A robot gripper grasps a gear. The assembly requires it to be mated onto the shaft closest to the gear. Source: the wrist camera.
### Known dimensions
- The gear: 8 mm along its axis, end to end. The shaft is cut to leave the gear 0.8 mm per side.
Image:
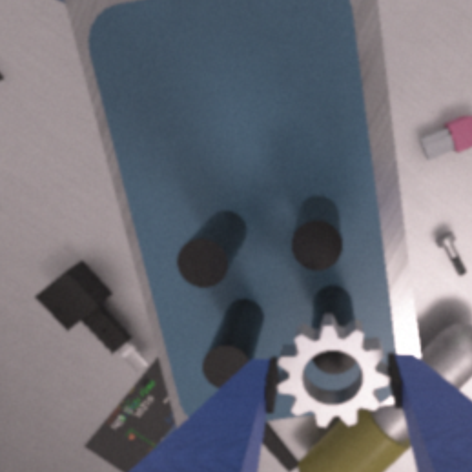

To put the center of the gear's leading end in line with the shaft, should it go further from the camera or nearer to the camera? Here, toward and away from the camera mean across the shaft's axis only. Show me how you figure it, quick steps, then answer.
Leading end at (332, 364), shaft at (334, 352)
Gap along the axis ≈ 12.1 mm
Pushed straight on, it lands at (331, 346)
Its miss has a component of 6.5 px nearer to the camera
Scale that way ≈ 3.29 px/mm
Offset = 6.5 / 3.29 = 2.0 mm
Final answer: Further

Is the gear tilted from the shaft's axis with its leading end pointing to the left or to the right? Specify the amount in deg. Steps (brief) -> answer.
Leading end at (332, 364)
10 mm back along its center line: (332, 381)
If it were straight, that would be at (333, 380)
The difference has a component of 0.3 px to the left
At about 4.07 px/mm, that's 0.3 / 4.07 = 0.1 mm
Its back end leans asin(0.1 / 10) = 1° that way, so its leading end points to the right
Final answer: Right, 1 degree

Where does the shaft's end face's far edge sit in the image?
(335, 374)

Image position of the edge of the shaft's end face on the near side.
(333, 329)

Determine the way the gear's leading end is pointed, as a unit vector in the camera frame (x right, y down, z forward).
[0.01, -0.32, 0.95]

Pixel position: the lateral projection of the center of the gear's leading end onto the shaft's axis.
(335, 370)
